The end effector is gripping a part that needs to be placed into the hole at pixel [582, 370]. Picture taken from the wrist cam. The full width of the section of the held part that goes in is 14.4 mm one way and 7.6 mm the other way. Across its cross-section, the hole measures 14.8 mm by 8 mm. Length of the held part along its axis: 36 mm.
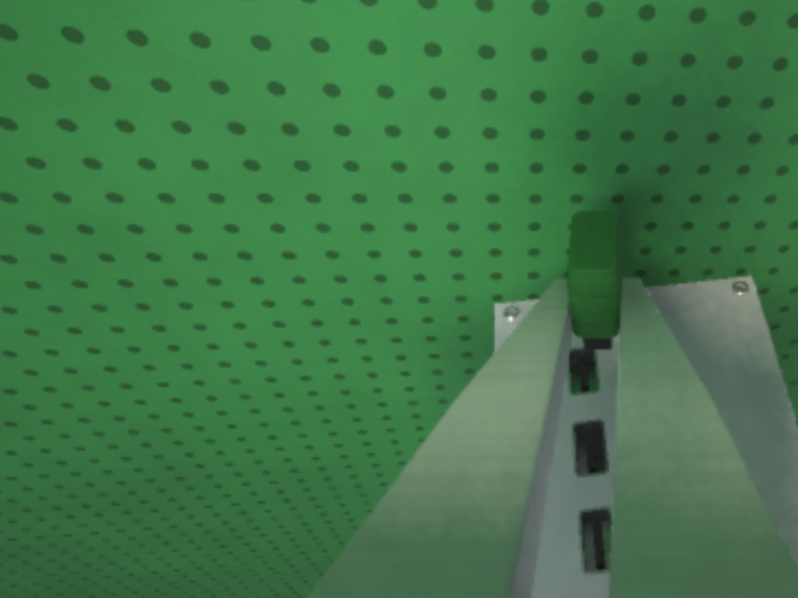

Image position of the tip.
x=598, y=326

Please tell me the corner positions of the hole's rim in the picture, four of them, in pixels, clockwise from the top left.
x=568, y=350, x=593, y=347, x=598, y=390, x=571, y=393

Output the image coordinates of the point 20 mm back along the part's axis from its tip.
x=596, y=281

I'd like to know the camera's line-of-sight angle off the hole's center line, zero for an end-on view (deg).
30

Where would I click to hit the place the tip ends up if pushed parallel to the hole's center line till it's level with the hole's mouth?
x=603, y=378

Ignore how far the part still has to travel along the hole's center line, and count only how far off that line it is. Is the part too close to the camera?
Yes.

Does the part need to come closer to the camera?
No.

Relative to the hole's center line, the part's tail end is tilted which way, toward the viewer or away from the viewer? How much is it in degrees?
0 deg

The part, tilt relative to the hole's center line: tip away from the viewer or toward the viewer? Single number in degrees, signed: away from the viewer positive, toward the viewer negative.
0

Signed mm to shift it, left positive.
6 mm

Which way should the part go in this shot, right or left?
It should go left.
